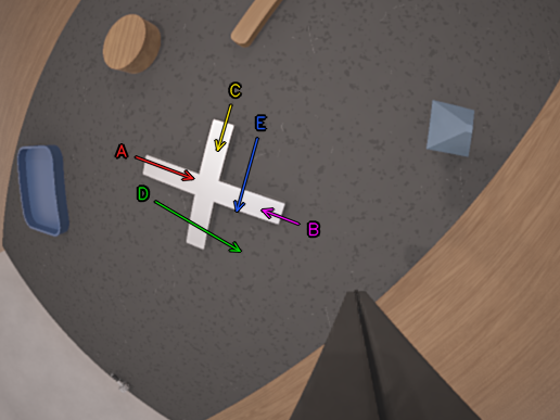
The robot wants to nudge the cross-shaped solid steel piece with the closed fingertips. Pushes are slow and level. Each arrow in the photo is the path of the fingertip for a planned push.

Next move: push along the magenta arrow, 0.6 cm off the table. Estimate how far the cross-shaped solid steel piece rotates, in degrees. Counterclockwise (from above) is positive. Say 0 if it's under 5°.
0
